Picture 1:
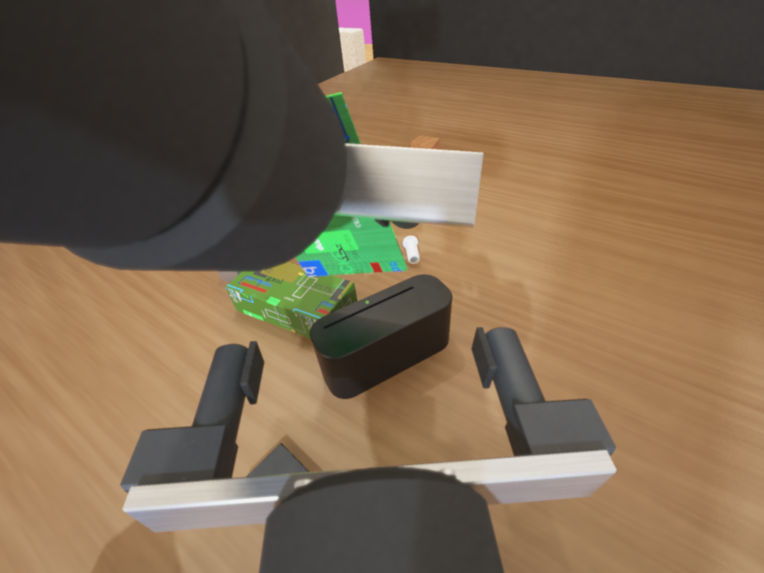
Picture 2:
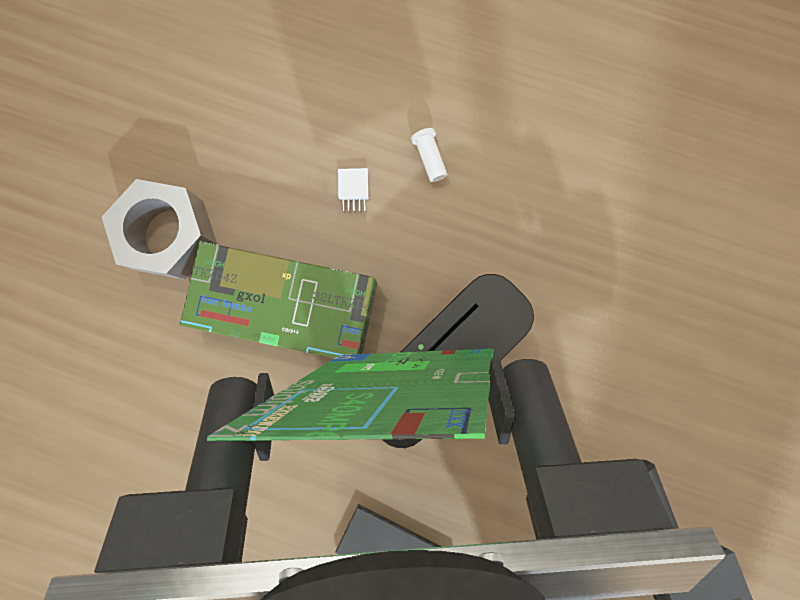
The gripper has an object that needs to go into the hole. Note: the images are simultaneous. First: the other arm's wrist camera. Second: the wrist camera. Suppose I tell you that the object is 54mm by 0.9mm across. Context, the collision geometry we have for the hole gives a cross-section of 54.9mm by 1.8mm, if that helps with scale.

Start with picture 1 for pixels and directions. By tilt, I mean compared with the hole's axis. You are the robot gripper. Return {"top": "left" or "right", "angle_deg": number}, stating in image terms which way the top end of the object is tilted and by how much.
{"top": "left", "angle_deg": 14}

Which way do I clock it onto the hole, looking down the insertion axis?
Counterclockwise

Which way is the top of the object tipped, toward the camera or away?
toward

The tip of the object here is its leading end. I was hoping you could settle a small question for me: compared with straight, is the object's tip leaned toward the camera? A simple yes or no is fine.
No

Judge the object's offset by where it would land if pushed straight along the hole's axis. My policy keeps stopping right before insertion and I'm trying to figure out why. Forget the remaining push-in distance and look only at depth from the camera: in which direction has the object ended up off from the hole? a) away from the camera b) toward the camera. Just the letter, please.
a

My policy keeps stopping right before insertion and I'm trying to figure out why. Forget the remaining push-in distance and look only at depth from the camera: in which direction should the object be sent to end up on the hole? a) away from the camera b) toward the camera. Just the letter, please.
b

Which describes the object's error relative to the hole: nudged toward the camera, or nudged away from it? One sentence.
It's nudged away from the camera.

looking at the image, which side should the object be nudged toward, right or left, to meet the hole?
right

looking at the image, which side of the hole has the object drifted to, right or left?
left

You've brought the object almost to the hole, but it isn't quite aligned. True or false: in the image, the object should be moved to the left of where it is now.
False
